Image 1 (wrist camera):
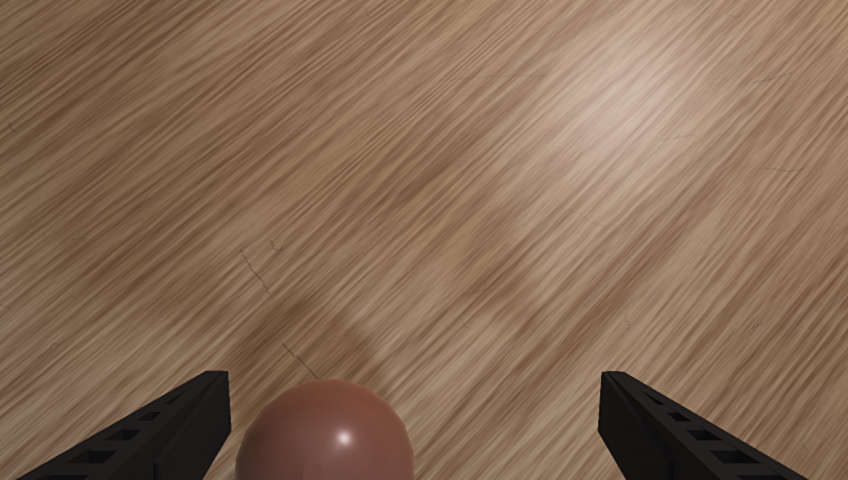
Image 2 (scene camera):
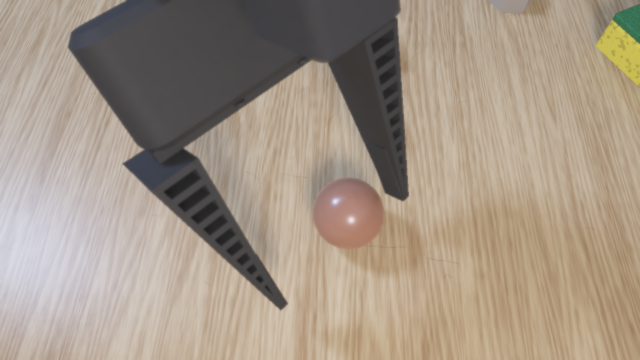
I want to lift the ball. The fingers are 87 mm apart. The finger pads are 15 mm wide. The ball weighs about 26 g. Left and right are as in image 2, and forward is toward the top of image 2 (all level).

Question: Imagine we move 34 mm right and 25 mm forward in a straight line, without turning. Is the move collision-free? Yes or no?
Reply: Yes
